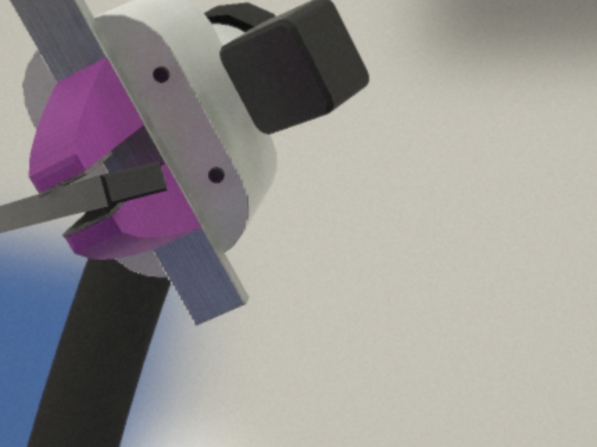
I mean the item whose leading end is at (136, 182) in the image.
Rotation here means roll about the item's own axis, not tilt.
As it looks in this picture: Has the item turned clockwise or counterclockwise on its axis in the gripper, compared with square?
Clockwise
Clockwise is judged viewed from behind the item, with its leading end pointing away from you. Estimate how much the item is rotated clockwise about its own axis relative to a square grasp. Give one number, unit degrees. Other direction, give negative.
-16
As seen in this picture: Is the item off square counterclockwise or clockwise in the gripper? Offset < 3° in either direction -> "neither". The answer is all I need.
Clockwise
